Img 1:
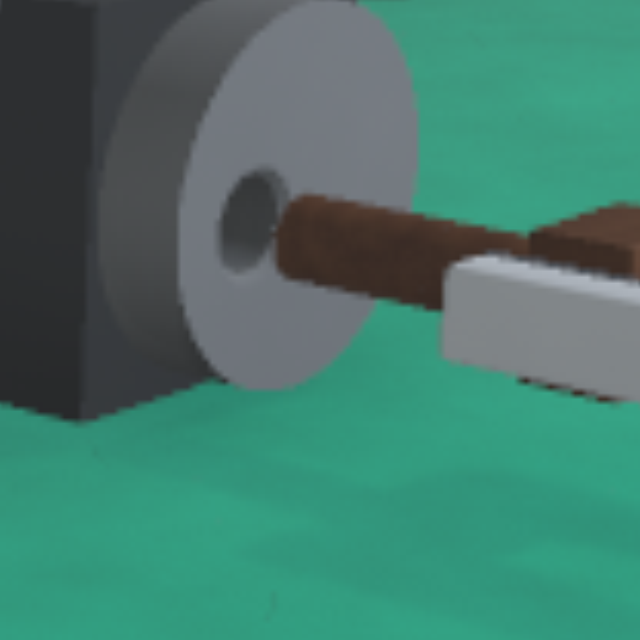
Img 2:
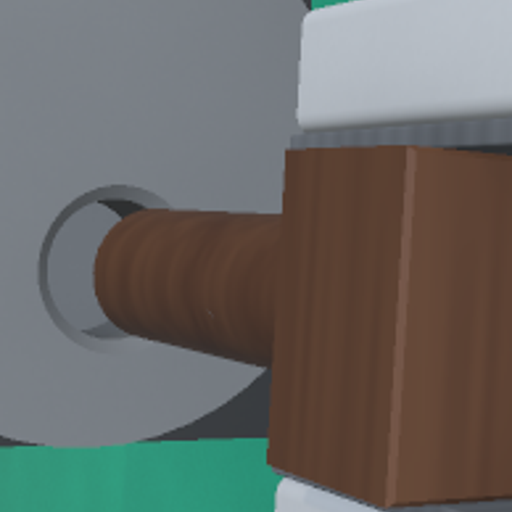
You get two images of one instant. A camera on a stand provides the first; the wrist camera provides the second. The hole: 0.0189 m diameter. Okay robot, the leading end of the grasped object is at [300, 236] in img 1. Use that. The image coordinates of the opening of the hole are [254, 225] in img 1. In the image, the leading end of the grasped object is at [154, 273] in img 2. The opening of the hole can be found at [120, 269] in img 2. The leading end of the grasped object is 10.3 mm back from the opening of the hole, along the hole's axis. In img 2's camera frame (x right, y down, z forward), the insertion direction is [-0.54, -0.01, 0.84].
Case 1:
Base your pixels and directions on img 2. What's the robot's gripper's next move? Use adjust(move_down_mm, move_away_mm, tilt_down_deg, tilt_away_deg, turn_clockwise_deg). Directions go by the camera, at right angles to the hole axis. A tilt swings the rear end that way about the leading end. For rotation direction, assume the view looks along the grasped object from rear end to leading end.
adjust(0.0, -0.3, -1, 0, 0)
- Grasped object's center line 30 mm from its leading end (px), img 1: [440, 265]
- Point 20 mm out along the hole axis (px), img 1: [345, 243]
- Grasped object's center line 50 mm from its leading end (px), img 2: [370, 304]
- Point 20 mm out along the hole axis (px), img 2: [185, 277]
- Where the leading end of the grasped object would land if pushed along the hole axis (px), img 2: [122, 269]
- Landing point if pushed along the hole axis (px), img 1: [254, 227]
